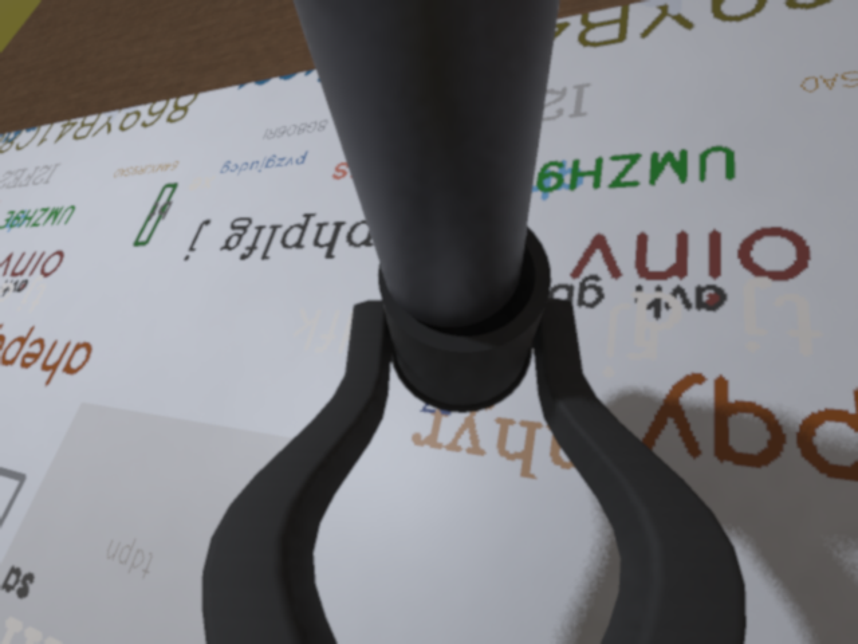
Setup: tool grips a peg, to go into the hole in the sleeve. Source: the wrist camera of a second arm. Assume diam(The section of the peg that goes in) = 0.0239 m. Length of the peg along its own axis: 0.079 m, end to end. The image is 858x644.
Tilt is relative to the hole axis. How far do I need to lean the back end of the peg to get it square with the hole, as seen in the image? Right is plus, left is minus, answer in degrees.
3°

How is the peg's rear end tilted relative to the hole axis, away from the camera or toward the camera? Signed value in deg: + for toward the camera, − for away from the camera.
0

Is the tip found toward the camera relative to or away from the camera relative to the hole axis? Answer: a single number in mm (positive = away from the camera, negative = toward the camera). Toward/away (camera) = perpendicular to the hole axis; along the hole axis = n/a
0.4
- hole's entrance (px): (463, 271)
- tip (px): (451, 265)
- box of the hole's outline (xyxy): [393, 214, 535, 336]
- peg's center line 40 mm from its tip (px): (434, 63)
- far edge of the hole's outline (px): (465, 214)
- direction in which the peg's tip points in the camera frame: [0.09, 0.43, 0.90]
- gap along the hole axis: 1.4 mm
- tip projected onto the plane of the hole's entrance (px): (451, 269)
